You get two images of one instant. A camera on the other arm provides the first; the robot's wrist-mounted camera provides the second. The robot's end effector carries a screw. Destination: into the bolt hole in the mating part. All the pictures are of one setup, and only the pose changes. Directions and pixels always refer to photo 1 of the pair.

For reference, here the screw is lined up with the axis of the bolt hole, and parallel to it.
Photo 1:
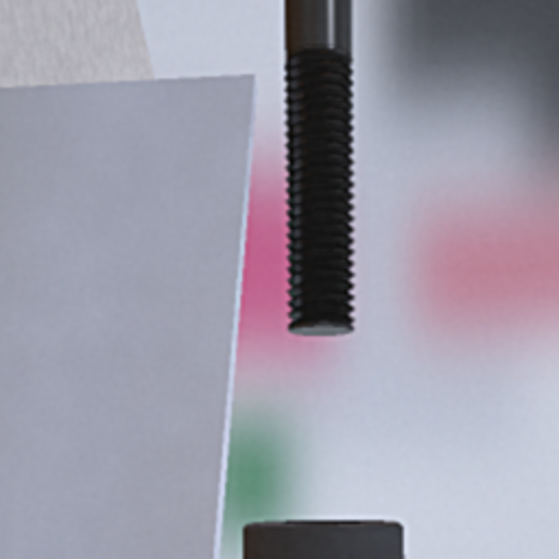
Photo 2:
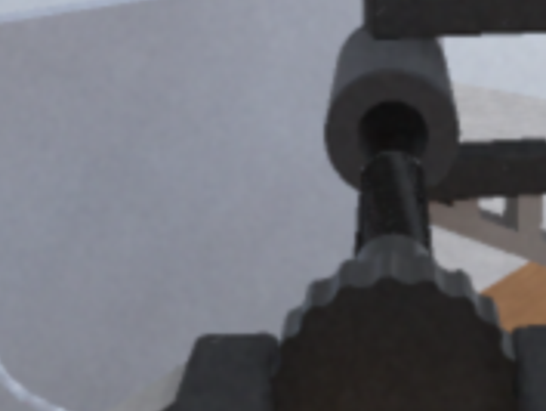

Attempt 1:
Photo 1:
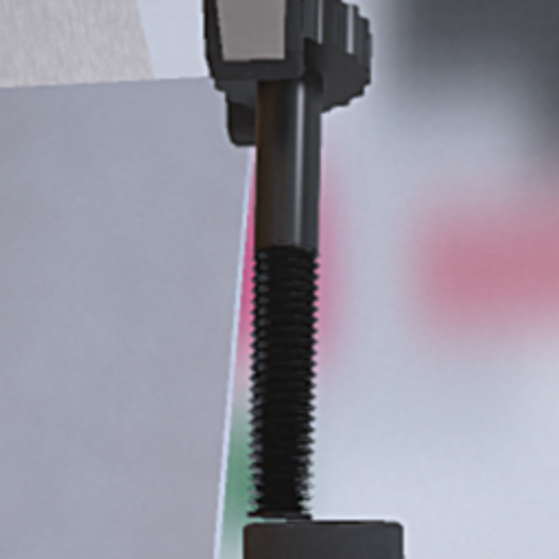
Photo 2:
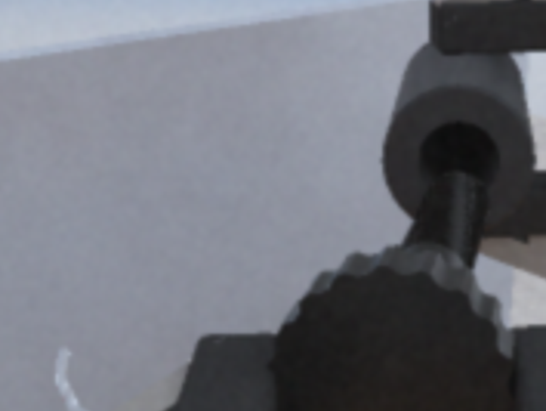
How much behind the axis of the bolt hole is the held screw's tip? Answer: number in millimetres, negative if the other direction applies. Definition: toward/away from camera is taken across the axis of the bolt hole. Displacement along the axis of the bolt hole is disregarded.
0.2
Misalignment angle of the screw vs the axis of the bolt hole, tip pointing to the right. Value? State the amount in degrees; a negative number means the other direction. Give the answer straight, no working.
-2
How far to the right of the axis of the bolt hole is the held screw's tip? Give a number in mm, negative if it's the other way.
-3.7
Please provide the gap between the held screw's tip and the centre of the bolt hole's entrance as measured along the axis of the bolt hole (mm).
0.4

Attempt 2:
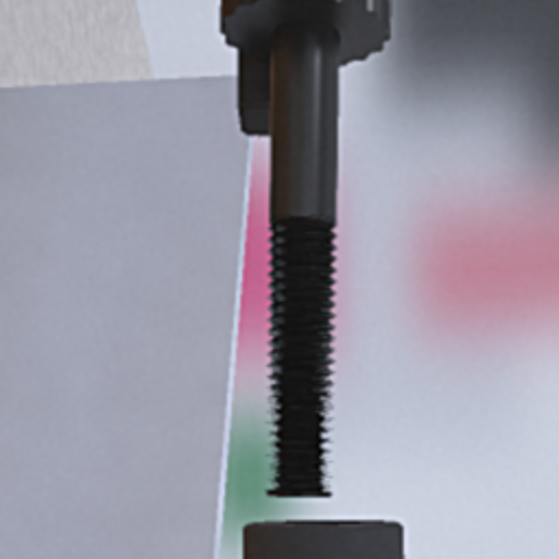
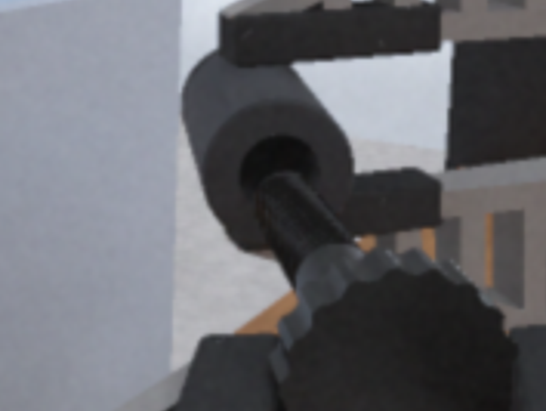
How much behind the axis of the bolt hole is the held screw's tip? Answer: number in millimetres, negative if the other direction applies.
-0.1
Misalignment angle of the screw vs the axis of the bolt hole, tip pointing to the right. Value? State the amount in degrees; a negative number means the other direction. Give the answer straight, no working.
-1
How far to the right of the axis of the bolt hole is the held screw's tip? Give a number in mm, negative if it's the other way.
-2.0
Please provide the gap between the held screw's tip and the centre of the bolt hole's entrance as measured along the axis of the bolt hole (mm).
2.3

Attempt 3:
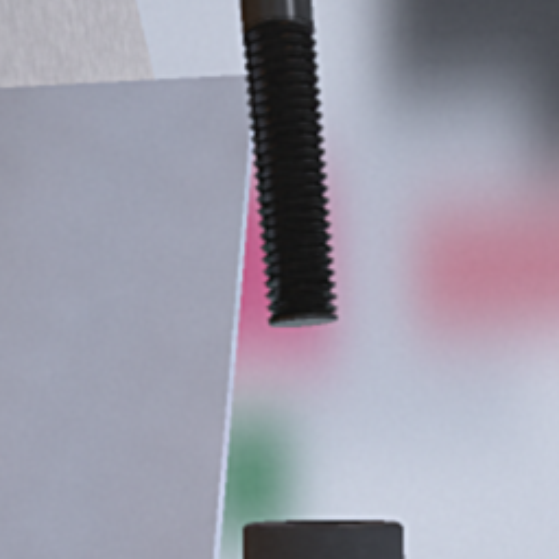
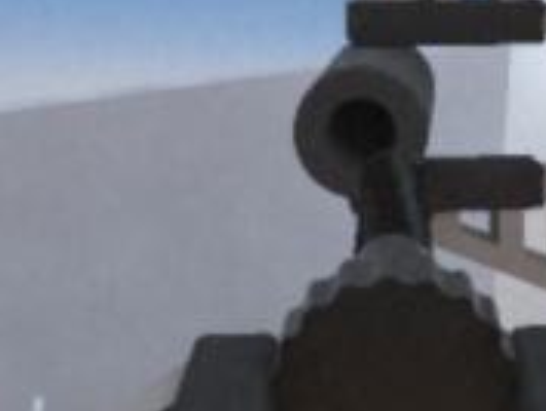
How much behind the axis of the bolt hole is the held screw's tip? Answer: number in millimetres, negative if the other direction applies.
-4.1
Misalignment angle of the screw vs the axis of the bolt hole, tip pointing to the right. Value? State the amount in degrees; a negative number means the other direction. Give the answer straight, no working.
4
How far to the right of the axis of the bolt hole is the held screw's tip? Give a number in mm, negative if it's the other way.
-1.5
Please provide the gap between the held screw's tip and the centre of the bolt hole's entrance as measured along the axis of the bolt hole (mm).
16.4

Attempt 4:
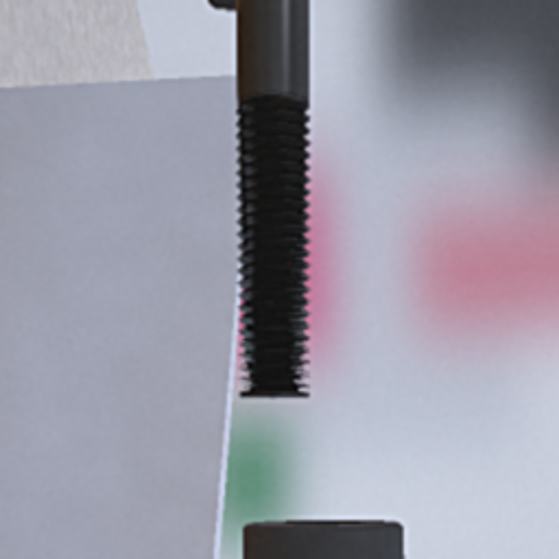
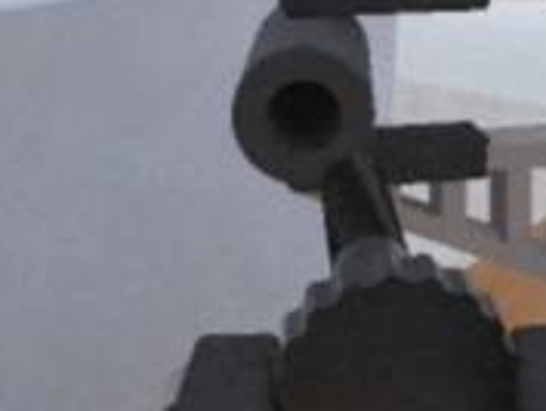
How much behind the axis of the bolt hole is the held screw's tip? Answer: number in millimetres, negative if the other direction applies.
-4.5
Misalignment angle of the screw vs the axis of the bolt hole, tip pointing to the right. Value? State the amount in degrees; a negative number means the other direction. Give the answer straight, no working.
0
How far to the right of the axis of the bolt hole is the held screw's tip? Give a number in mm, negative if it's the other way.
-3.9
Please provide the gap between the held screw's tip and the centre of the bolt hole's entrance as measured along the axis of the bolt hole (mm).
10.3
